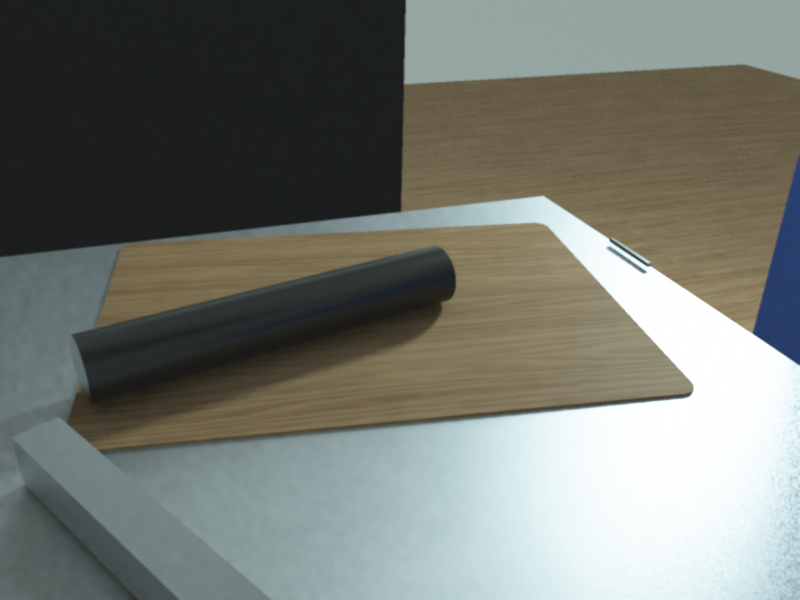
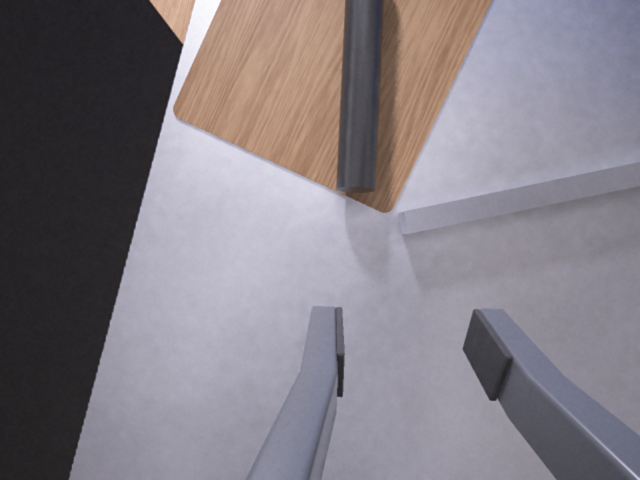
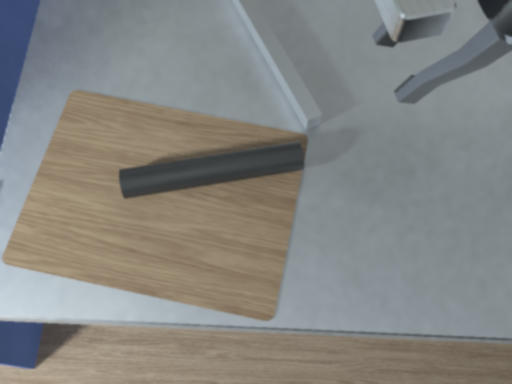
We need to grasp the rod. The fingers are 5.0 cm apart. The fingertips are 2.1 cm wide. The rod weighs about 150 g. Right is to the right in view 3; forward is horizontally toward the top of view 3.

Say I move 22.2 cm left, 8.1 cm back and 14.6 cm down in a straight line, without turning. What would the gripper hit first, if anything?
The rod
